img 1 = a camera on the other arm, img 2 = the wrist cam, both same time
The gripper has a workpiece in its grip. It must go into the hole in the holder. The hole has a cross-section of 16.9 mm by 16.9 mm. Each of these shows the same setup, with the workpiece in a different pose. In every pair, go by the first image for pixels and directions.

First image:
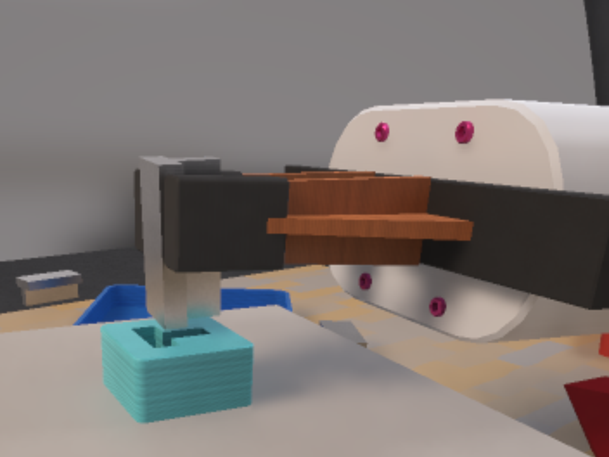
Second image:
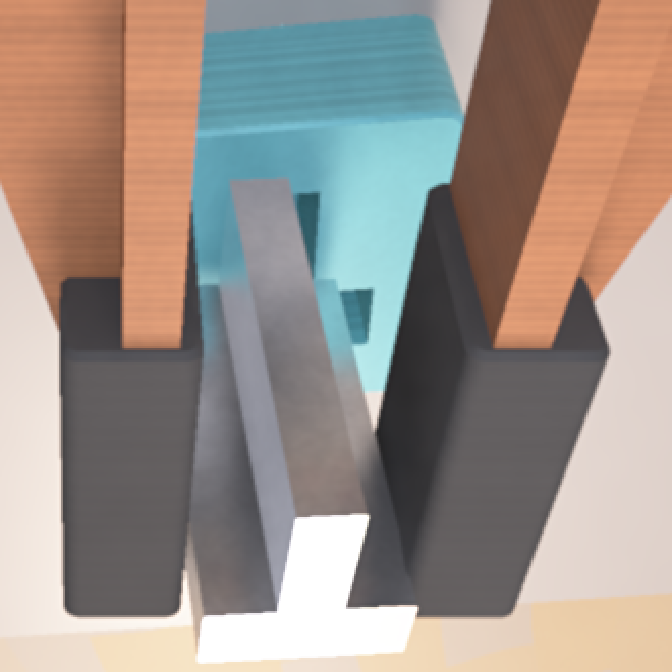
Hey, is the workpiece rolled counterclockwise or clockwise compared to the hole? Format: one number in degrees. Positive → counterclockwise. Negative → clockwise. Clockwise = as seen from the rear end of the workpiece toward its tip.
-4
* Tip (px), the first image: (186, 316)
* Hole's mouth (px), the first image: (174, 334)
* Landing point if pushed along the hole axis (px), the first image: (186, 328)
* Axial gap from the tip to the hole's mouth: 3 mm

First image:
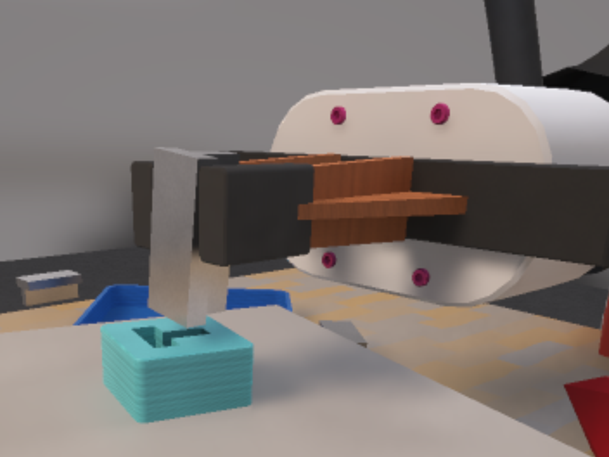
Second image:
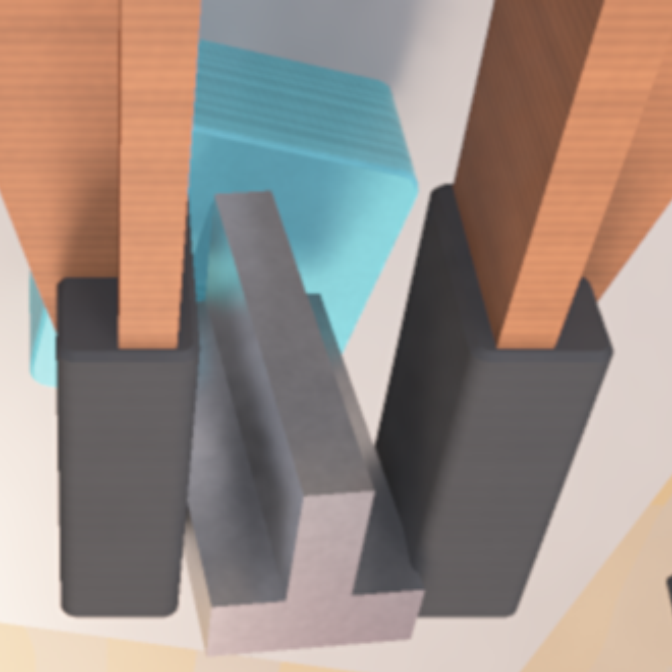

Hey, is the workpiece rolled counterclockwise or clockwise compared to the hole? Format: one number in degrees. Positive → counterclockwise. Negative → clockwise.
+13
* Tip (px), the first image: (193, 312)
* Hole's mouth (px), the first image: (174, 334)
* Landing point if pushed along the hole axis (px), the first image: (193, 332)
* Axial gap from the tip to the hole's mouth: 5 mm

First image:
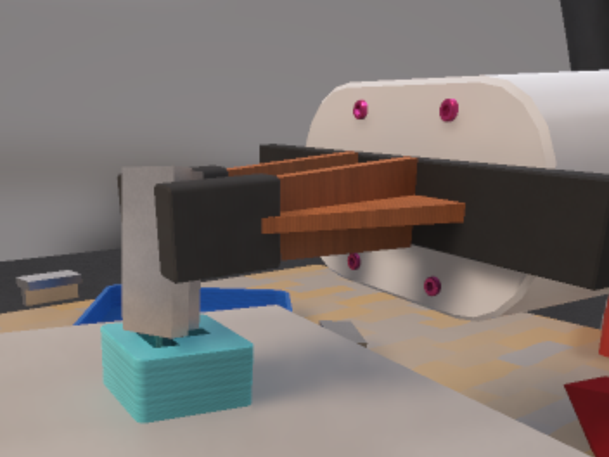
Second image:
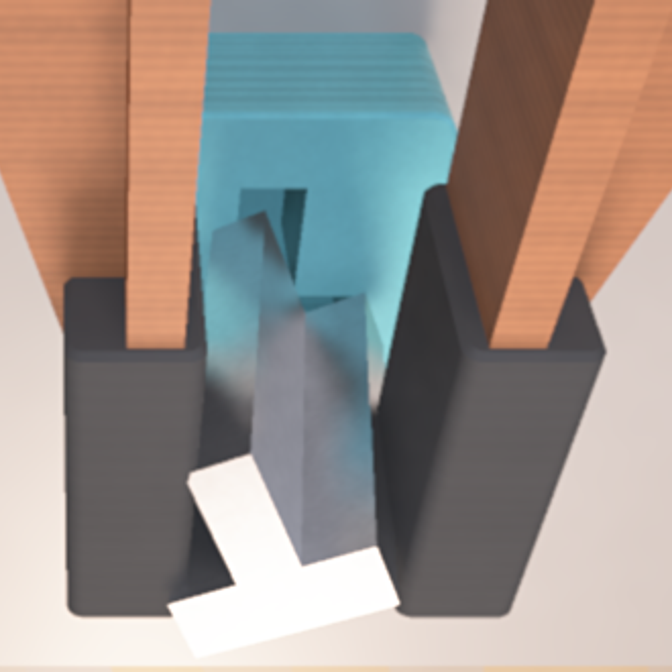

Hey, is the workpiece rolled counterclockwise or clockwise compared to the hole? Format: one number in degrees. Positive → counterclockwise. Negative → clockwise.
+26
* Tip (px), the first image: (169, 330)
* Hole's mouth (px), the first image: (174, 334)
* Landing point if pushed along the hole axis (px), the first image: (169, 335)
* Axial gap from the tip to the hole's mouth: 1 mm
